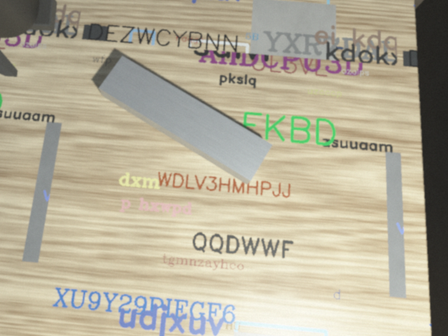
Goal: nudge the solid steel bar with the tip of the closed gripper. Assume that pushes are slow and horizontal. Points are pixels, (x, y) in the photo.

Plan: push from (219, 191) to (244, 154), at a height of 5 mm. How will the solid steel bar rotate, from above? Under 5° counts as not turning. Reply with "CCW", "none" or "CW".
CCW
